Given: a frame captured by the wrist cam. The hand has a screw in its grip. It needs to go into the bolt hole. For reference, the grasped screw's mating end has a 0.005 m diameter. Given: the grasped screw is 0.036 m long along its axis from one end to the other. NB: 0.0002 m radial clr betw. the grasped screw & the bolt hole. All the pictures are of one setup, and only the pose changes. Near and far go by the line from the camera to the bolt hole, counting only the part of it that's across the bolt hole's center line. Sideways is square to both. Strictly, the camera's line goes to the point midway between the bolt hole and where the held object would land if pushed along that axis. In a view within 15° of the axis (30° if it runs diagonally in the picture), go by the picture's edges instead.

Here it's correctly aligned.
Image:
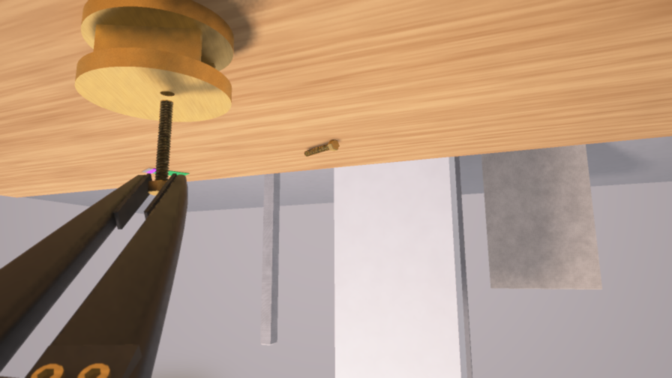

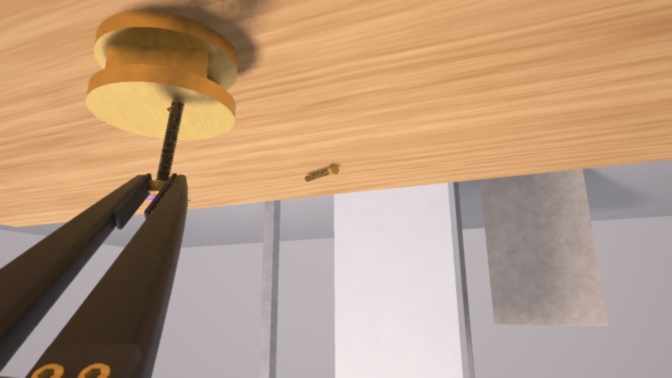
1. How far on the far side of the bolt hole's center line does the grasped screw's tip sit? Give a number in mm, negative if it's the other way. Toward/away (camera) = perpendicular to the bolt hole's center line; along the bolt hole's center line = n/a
-9

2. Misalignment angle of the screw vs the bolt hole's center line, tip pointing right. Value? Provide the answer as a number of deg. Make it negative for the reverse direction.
5

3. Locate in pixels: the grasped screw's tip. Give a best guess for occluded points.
(178, 102)

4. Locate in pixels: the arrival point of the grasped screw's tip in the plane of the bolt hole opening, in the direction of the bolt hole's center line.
(178, 101)

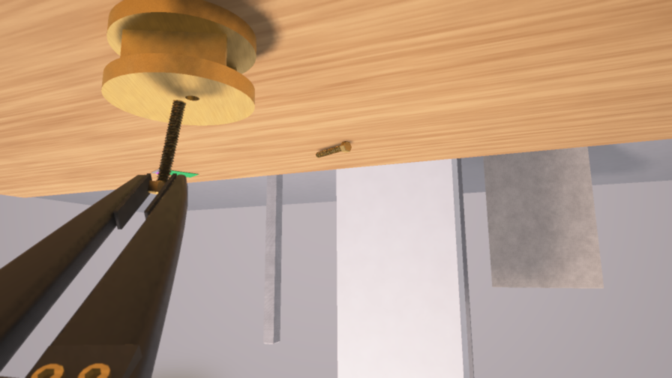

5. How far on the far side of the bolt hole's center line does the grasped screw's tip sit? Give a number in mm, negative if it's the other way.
-1

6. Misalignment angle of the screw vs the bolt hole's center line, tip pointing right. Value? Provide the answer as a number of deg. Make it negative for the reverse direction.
8

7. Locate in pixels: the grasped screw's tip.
(179, 101)

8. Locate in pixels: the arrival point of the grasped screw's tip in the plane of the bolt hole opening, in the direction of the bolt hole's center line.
(180, 95)

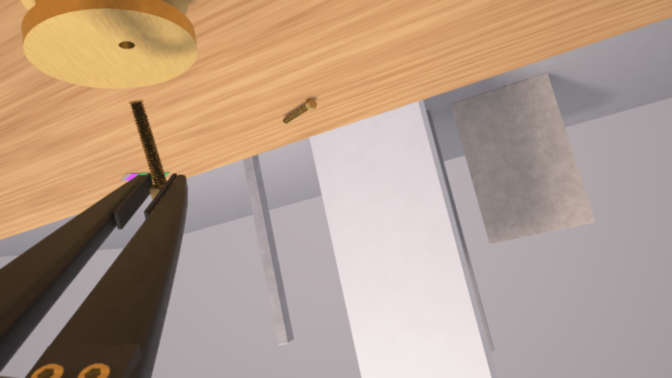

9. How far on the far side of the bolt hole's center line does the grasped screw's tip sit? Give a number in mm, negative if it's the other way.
0

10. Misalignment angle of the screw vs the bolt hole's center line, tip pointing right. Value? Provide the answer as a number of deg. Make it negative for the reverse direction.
-8

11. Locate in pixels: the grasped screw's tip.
(135, 100)

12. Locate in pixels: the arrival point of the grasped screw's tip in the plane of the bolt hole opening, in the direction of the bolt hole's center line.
(127, 45)

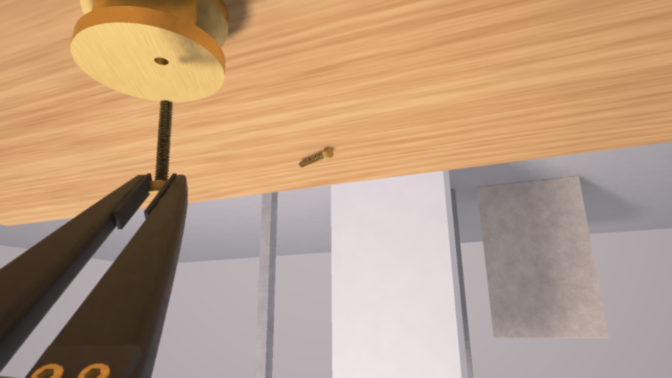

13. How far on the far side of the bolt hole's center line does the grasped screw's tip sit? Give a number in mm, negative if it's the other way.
0

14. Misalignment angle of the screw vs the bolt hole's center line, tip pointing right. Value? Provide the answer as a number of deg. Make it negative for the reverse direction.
-3

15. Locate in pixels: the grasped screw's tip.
(166, 102)

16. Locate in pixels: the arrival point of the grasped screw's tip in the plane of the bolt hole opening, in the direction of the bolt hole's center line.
(171, 63)

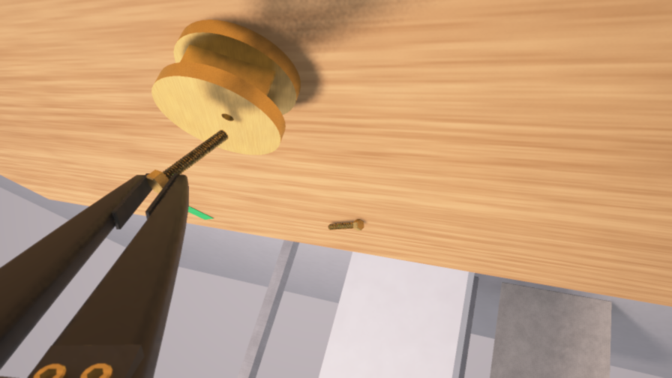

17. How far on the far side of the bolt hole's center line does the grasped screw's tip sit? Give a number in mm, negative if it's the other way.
0

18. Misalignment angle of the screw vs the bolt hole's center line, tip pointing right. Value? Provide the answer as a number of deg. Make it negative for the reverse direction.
25

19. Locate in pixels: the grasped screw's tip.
(224, 134)

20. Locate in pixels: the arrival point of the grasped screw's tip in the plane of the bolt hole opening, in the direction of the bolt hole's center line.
(231, 119)

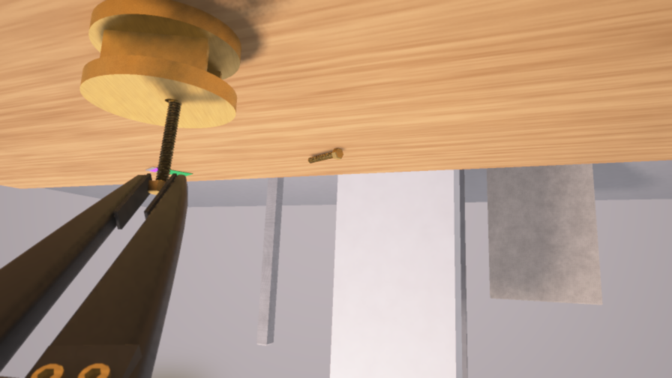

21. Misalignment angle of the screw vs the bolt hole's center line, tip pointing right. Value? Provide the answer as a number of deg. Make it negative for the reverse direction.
3

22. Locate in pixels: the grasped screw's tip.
(175, 102)

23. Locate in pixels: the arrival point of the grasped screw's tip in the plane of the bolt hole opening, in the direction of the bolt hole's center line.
(175, 101)

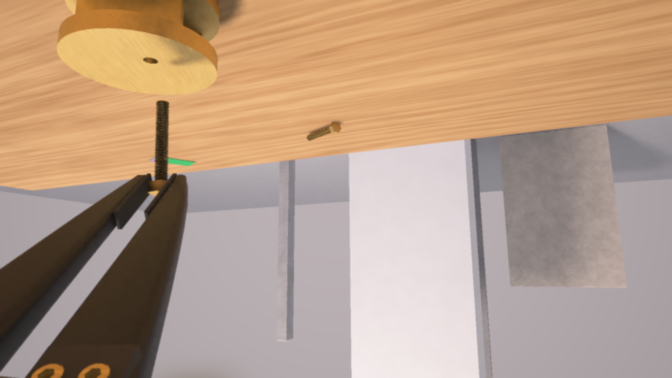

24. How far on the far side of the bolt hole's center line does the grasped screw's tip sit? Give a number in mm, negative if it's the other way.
2

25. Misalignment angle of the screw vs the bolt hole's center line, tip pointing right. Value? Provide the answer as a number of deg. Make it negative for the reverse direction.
-3

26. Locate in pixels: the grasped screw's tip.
(162, 102)

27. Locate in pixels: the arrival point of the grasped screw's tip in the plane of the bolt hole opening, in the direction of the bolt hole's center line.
(165, 65)
